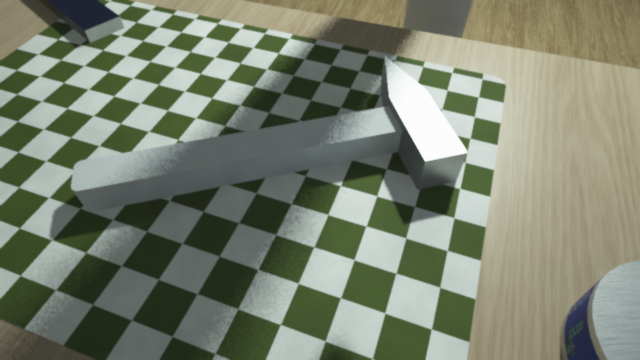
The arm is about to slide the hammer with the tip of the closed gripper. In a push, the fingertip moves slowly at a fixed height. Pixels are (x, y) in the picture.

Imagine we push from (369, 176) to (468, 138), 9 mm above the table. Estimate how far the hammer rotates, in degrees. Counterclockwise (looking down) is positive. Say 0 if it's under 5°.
49
